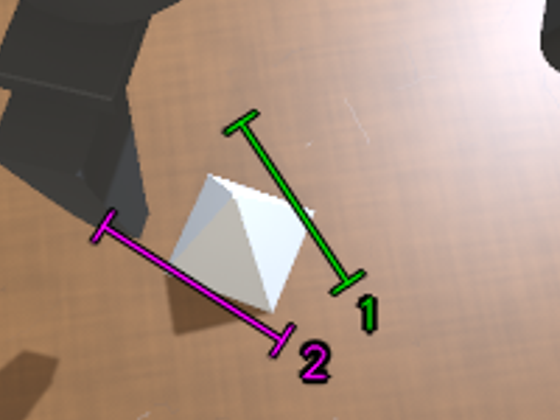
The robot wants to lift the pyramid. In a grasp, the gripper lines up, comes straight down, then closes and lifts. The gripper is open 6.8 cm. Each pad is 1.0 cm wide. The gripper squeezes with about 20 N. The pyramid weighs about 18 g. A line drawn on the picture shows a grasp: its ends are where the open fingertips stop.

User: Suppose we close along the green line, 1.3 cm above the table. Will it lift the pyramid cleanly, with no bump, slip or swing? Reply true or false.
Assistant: false
